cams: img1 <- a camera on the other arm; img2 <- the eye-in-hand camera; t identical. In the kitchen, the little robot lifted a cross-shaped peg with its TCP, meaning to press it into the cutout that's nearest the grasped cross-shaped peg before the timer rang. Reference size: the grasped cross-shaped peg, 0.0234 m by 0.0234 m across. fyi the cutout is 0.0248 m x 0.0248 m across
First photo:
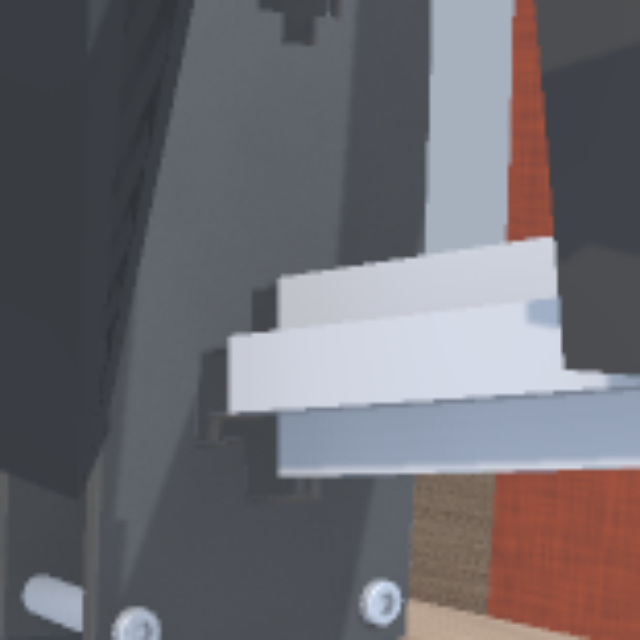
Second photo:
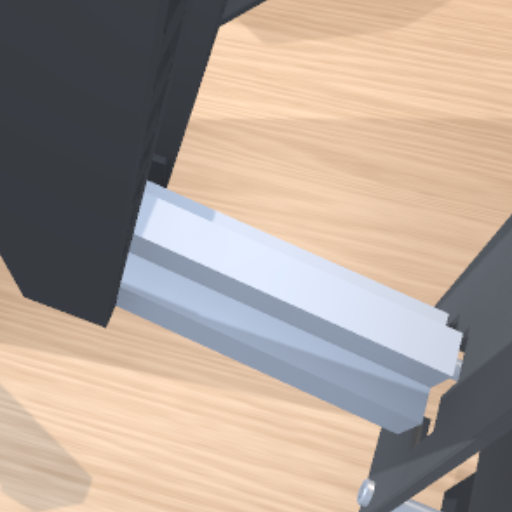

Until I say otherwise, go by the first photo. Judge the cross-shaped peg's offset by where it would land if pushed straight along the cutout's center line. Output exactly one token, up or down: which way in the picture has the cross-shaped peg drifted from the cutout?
up
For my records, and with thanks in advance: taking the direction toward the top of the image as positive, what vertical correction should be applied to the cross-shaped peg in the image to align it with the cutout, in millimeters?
-2.6 mm
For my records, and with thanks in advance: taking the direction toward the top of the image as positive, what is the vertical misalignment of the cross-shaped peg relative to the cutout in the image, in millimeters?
+2.6 mm
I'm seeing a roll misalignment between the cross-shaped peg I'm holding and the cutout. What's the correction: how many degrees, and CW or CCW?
4° CCW
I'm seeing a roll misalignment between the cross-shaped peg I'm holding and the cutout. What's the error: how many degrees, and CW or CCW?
4° CW
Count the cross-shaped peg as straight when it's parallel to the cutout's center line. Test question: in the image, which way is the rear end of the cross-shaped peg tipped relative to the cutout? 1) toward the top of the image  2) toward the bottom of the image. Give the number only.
1
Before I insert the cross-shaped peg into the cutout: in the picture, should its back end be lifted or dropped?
Dropped
